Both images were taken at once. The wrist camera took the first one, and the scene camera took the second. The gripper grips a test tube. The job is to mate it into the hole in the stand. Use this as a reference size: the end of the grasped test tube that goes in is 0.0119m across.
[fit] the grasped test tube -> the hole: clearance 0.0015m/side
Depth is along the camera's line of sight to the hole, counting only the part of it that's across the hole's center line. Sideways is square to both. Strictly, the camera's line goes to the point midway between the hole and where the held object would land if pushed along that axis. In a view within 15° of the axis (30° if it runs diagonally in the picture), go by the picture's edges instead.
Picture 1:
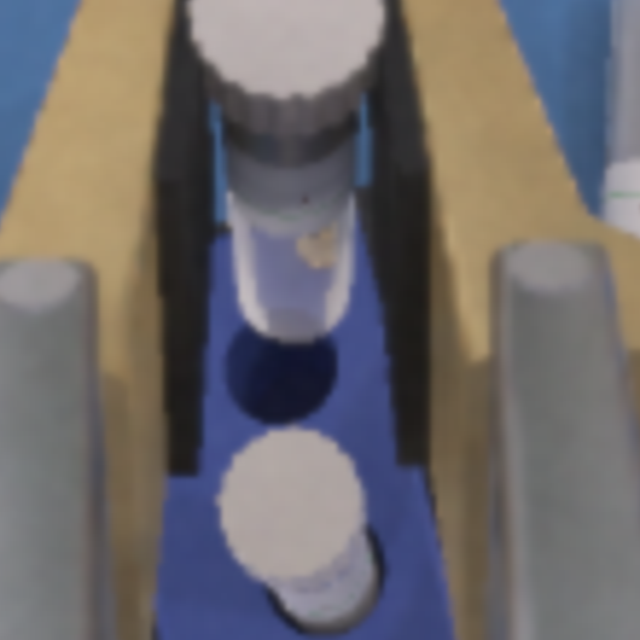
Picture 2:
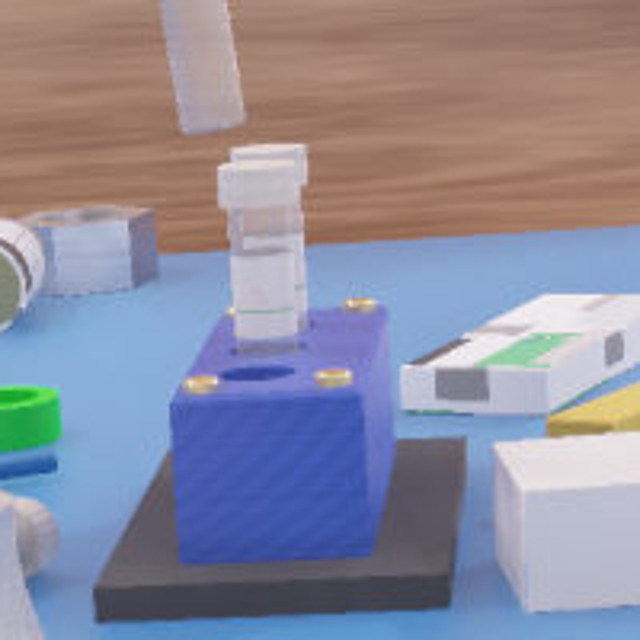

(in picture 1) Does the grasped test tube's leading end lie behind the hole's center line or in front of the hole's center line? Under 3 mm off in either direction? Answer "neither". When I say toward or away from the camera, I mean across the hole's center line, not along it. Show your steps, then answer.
Picture 1: tip at [294, 288], hole at [281, 365]
Picture 2: tip at [214, 128], hole at [256, 373]
Let g be the gap along the axis, d the offset away from picture 1's camera, and s the offset to the right in picture 1
s ≈ 4.5 mm
In picture 1 it looks 6.5 mm out along the axis: 0.31 g + 0.95 d - 0.03 s = 6.5
In picture 2 it looks 44.9 mm out along the axis: 0.98 g - 0.18 d - 0.01 s = 44.9
Solving: g = 44.5 mm, d = -7.5 mm
=> In front

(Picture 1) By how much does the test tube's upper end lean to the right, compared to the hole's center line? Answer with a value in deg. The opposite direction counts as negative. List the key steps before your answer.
Tip at [294, 288]
50 mm back along its center line: [289, 82]
If it were straight, that would be at [223, 84]
The difference has a component of 61.6 px to the right
At about 12.28 px/mm, that's 61.6 / 12.28 = 5.0 mm
Its upper end leans asin(5.0 / 50) = 6° that way, so its tip points to the left
=> 6

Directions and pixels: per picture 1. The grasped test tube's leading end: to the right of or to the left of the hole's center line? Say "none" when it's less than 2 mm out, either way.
Right

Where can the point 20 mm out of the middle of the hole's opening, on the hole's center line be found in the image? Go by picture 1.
[260, 315]

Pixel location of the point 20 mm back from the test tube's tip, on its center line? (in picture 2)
[195, 18]

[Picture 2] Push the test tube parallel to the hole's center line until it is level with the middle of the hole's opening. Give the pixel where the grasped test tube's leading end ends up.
[229, 368]

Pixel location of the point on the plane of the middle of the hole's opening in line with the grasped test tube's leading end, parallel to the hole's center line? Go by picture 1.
[334, 405]

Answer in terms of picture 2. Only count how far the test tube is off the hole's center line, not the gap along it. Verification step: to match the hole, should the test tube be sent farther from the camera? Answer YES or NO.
NO

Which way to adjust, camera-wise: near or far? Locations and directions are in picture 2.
Near.
